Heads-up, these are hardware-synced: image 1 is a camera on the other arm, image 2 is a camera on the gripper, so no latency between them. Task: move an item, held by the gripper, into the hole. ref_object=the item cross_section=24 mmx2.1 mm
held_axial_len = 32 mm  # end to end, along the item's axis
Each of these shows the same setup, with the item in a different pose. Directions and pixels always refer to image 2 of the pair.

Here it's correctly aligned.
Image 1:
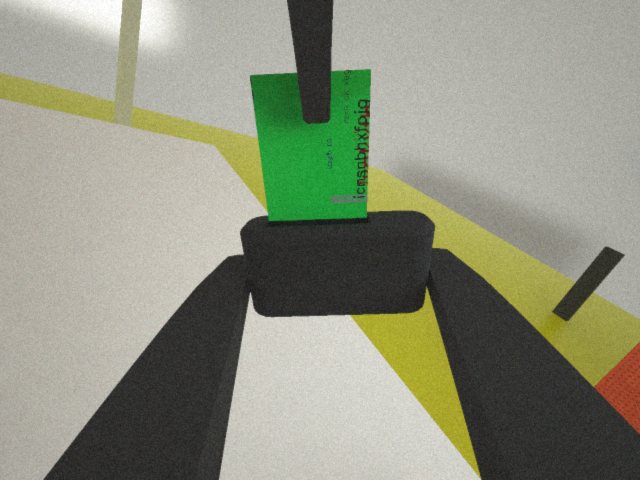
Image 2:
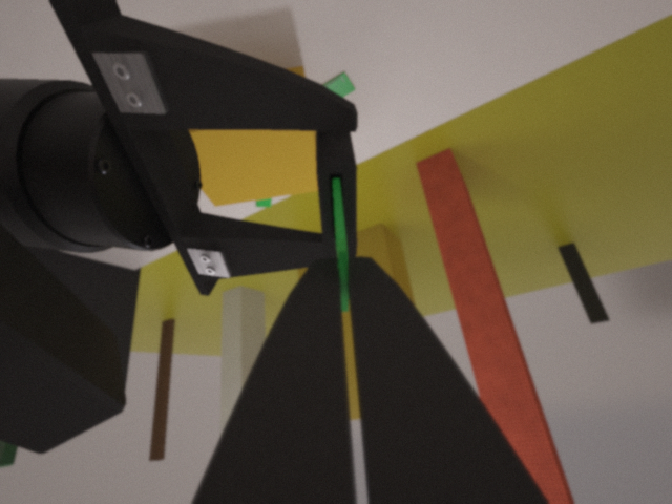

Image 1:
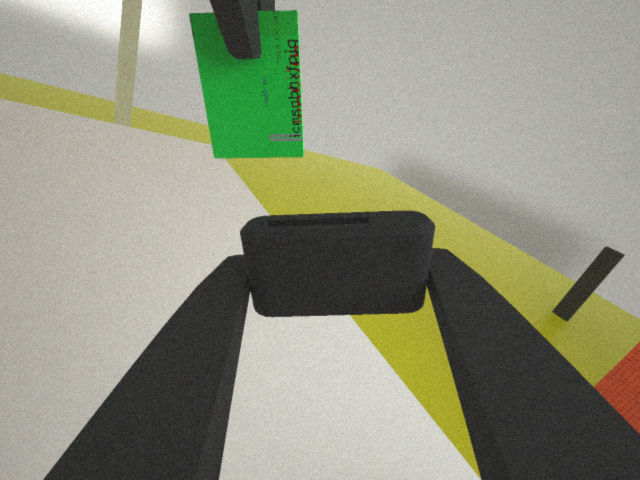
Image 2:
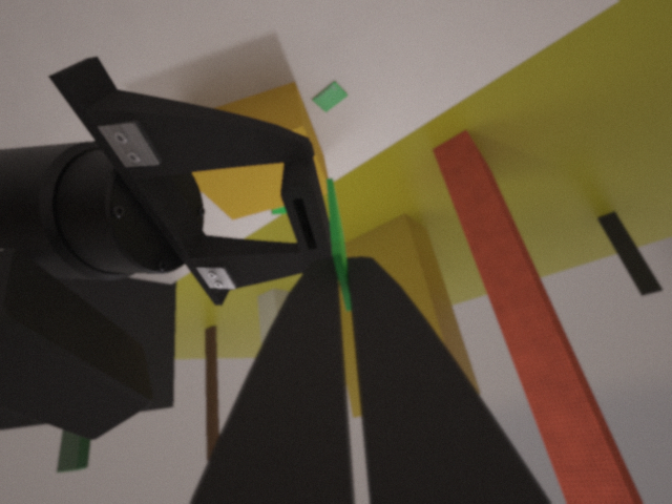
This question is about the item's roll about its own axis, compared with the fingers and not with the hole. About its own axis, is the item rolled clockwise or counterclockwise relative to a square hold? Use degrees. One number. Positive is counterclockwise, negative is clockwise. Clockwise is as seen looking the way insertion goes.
7

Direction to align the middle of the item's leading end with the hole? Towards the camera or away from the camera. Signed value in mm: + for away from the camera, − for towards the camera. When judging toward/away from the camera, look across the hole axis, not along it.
17.7

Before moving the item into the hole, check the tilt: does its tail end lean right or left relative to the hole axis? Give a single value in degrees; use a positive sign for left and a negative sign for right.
-1

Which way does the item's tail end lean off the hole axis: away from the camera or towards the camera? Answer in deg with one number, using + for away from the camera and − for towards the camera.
1

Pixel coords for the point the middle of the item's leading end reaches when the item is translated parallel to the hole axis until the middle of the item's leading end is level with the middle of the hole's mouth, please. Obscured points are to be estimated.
(333, 186)

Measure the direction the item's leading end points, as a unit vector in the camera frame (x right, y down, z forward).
[-0.07, -0.71, 0.70]

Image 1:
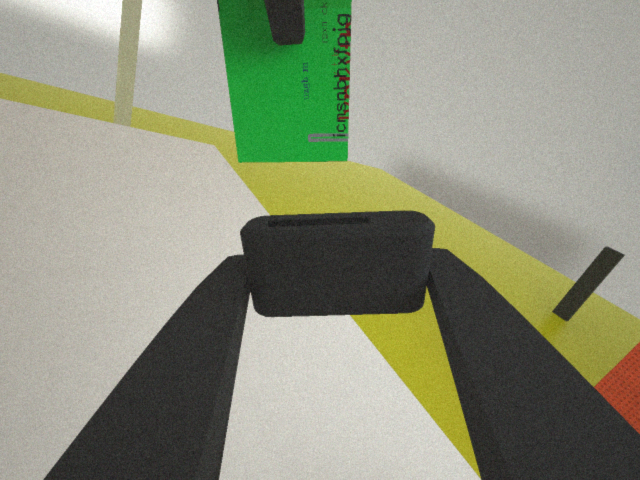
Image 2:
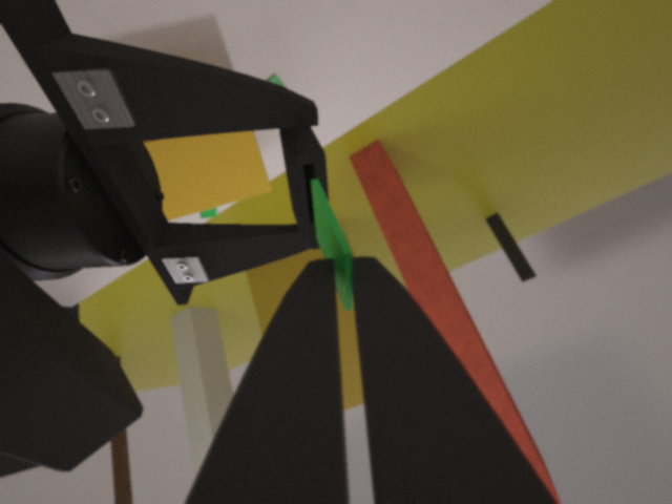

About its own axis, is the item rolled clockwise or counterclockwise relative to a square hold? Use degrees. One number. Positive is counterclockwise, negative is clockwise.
0

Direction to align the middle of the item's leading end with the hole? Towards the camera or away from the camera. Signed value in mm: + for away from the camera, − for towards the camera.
4.9

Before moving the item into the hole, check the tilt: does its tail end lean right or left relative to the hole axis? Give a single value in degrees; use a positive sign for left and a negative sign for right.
-1

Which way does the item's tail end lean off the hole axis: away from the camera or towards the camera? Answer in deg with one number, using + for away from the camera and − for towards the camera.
2

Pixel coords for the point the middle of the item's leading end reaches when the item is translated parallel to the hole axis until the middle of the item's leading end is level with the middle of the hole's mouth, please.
(306, 185)

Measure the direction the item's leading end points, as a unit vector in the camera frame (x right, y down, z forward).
[-0.29, -0.68, 0.67]
